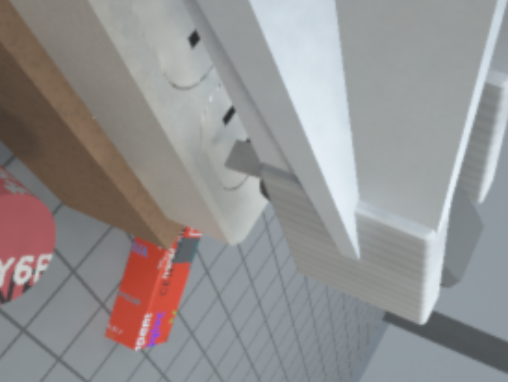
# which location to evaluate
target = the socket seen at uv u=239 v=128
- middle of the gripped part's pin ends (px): (249, 167)
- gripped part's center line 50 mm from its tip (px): (449, 227)
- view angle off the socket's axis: 61 degrees
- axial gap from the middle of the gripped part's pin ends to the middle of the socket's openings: 1.1 cm
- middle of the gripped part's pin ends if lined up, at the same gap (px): (279, 144)
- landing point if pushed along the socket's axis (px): (207, 151)

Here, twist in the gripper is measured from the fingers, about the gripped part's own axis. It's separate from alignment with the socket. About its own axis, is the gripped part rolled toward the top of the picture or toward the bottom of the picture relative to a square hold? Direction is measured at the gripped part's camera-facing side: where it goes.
down

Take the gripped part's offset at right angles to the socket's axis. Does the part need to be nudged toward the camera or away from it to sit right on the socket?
Away from it

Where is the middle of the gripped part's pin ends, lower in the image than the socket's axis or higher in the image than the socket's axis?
lower

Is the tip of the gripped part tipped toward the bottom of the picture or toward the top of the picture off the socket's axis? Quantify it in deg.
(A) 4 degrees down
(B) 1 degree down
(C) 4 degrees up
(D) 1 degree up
A

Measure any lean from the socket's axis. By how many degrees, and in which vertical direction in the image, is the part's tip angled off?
4° down

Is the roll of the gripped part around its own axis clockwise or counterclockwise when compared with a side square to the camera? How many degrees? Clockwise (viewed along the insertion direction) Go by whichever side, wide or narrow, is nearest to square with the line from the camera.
clockwise, 16 degrees

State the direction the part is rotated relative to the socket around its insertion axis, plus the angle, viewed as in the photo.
counterclockwise, 14°

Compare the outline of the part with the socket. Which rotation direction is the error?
Counterclockwise

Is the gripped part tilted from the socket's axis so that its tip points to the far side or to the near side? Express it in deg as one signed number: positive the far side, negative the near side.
16

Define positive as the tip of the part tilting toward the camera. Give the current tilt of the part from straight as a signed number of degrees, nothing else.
-16
